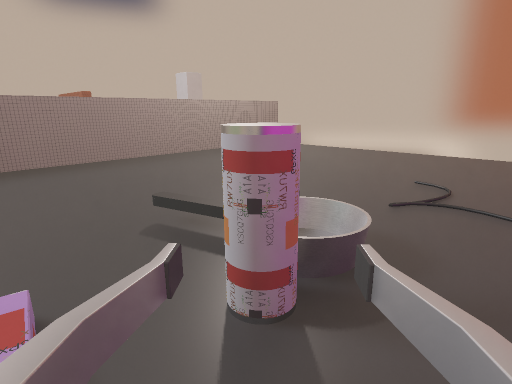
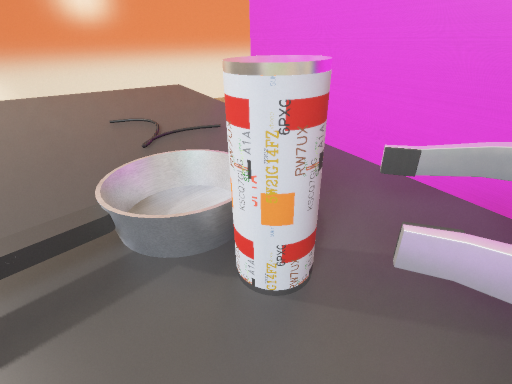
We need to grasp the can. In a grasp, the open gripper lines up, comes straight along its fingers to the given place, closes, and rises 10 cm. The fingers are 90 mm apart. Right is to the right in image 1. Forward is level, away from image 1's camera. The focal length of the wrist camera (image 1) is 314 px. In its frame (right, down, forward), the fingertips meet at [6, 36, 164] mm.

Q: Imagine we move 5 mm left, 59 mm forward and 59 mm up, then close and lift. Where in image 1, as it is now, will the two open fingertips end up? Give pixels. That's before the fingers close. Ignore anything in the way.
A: [189, 137] and [326, 137]

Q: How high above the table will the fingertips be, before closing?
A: 126 mm

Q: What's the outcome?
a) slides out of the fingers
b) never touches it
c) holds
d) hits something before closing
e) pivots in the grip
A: c
